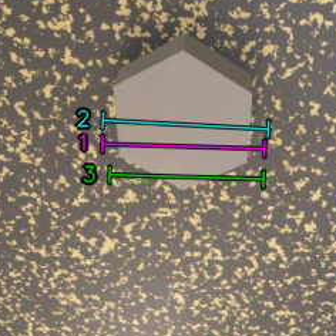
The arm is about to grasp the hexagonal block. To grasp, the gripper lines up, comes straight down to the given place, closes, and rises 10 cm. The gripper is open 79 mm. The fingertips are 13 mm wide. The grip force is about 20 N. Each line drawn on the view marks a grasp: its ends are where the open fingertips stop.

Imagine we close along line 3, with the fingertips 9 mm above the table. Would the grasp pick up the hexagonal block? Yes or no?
No
